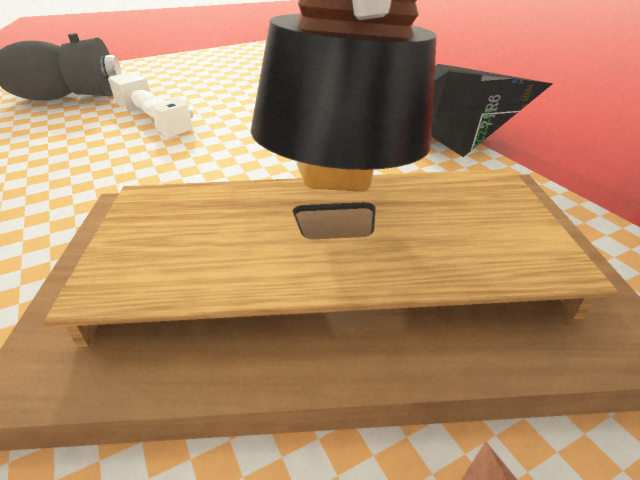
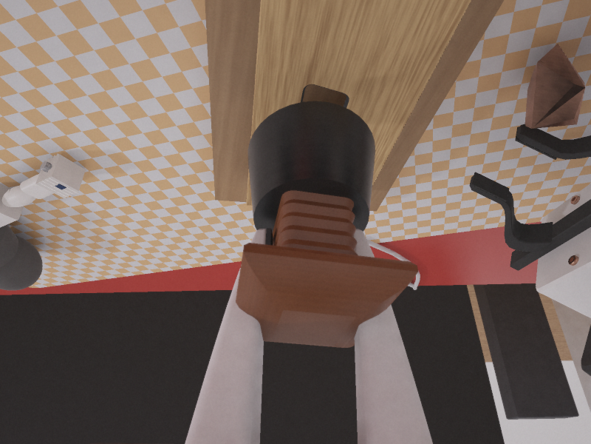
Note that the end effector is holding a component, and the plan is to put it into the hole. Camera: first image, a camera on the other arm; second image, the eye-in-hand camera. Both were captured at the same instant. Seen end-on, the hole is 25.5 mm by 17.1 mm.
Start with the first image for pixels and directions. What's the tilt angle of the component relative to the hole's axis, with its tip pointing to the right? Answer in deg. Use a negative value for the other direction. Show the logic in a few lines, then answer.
Tip at [335, 178]
30 mm back along its center line: [347, 77]
If it were straight, that would be at [336, 79]
The difference has a component of 10.6 px to the right
At about 3.75 px/mm, that's 10.6 / 3.75 = 2.8 mm
Its tail end leans asin(2.8 / 30) = 5° that way, so its tip points to the left
Answer: -5

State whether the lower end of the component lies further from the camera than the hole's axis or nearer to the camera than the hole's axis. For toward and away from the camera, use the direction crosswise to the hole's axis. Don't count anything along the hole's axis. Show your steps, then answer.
The first image: tip at [335, 178], hole at [335, 220]
The second image: tip at [310, 133], hole at [321, 112]
Let g be the gap along the axis, d the offset away from the first image's camera, and s the offset to the right in the first image
s ≈ -0.1 mm
In the first image it looks 12.9 mm out along the axis: 0.82 g + 0.58 d = 12.9
In the second image it looks -4.7 mm across the axis (right is positive): -0.94 d + 0.33 s = -4.7
Solving: g = 12.2 mm, d = 5.0 mm
Answer: further

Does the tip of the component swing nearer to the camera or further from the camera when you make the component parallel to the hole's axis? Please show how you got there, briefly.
If it were straight, the component would be seen about 60° from end-on
It's seen about 64° from end-on
Its tail end leans 64 - 60 = 4° further from the camera, so its tip points nearer to the camera
Answer: further
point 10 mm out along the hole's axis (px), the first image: [336, 193]
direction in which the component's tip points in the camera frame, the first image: [-0.08, 0.82, 0.57]
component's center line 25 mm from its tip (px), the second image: [310, 181]
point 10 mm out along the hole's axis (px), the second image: [322, 130]
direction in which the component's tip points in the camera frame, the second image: [0.02, -0.80, 0.59]
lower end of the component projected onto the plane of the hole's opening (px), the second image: [310, 110]
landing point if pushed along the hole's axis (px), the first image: [335, 211]
